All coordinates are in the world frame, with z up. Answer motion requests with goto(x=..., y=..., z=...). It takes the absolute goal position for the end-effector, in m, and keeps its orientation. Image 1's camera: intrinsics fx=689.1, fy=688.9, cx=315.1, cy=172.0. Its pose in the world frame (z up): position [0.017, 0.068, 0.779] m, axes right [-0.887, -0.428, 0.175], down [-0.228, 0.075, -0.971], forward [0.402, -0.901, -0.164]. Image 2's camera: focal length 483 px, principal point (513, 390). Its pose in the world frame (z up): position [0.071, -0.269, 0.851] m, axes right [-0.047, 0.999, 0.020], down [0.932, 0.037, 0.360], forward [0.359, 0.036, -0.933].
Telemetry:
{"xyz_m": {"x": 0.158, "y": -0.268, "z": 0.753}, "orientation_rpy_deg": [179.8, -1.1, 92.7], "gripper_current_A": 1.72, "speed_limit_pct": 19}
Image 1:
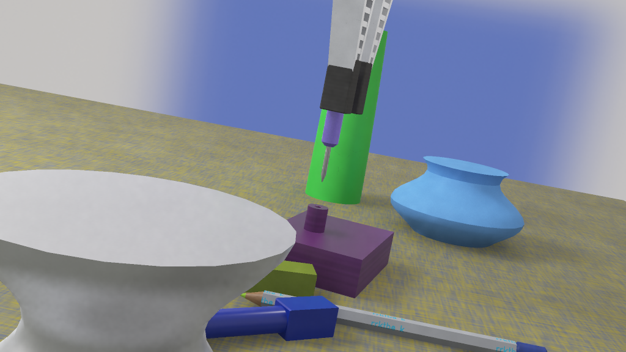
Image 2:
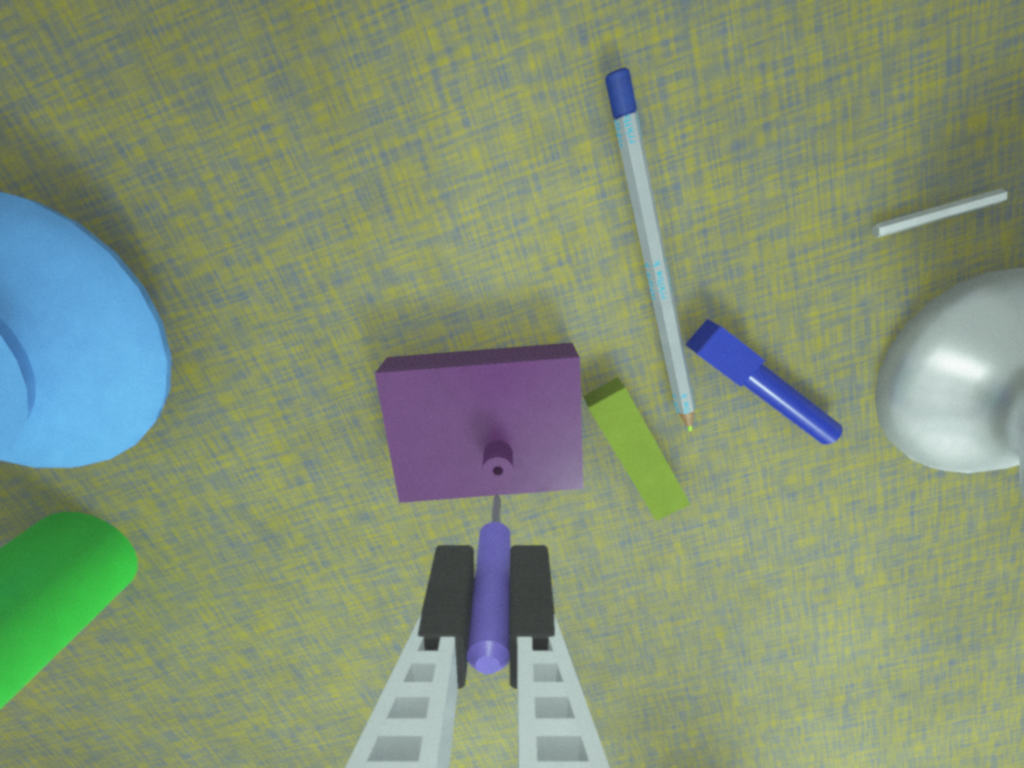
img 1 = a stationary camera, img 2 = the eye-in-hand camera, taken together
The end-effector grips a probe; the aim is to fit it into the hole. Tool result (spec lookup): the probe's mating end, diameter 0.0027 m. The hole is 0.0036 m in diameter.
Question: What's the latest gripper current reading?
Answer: 1.72 A
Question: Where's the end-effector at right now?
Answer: {"x": 0.158, "y": -0.268, "z": 0.753}
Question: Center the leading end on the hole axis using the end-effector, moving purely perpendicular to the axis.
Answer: goto(x=0.158, y=-0.268, z=0.753)
